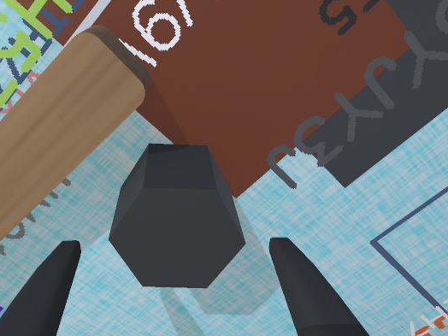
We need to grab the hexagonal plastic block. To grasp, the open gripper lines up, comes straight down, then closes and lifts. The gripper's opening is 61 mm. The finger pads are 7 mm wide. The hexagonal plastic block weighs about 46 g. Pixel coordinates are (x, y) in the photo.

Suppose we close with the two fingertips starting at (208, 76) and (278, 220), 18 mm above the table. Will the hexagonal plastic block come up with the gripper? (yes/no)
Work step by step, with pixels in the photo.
Way in: clear.
Between the pads: nothing. They close 9 mm to the side of it.
Answer: no
